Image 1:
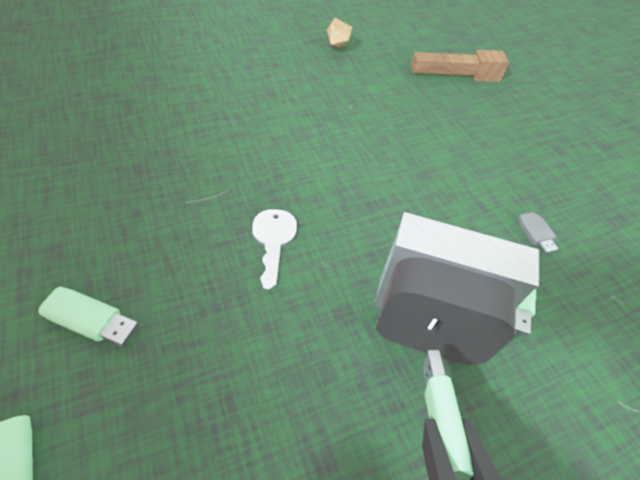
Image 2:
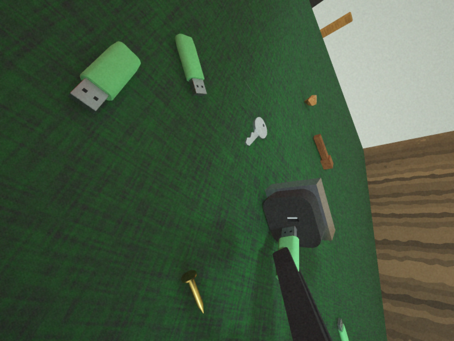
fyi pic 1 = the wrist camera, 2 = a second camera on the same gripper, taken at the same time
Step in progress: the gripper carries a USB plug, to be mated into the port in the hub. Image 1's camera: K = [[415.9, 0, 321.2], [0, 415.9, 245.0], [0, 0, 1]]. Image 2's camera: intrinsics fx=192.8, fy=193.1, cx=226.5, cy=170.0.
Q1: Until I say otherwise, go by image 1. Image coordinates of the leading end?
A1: [431, 358]
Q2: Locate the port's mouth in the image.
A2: [434, 326]
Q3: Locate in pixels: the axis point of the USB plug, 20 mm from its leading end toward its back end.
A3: [441, 406]
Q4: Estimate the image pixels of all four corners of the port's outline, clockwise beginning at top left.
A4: [432, 318], [444, 322], [435, 334], [424, 330]
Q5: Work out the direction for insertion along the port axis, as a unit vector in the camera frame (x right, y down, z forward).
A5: [0.30, -0.76, 0.57]
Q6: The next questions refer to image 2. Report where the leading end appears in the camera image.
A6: [289, 228]
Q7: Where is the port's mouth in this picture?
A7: [292, 219]
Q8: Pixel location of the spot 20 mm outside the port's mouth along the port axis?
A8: [284, 230]
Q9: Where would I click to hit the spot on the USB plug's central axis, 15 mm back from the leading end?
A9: [288, 242]
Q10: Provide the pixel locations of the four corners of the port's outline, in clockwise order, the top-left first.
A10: [285, 217], [297, 217], [299, 221], [286, 221]
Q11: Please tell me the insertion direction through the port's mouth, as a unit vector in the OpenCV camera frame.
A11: [0.59, -0.31, 0.75]
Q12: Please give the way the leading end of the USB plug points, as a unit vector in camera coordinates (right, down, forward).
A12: [0.30, -0.51, 0.80]
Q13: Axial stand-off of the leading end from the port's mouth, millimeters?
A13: 16.3 mm
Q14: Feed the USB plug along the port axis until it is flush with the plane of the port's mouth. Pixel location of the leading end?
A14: [295, 219]
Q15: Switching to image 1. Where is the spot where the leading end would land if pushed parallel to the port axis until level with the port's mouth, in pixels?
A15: [436, 323]
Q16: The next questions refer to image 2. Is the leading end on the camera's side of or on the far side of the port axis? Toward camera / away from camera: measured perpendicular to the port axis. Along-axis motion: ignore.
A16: camera's side
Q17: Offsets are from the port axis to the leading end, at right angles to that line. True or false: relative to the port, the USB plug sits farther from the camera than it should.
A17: False
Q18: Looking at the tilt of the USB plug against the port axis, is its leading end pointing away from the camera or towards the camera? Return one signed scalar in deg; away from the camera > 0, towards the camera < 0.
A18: -3.6
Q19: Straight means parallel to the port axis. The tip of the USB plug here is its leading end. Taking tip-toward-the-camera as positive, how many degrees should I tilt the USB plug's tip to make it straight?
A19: -3.6 degrees
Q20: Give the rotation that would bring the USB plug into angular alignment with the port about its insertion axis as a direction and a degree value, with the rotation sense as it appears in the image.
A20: clockwise 5.9 deg
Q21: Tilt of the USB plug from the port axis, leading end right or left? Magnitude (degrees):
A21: 20.4° left
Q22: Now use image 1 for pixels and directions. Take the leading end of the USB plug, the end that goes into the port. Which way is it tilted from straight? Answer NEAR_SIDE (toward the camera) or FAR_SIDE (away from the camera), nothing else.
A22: FAR_SIDE
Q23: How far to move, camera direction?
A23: 3.0 mm away from the camera.
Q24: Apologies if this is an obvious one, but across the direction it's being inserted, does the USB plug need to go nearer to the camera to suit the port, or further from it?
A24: further
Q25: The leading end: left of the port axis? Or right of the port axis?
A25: right
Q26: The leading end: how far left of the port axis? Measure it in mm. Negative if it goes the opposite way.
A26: -0.8
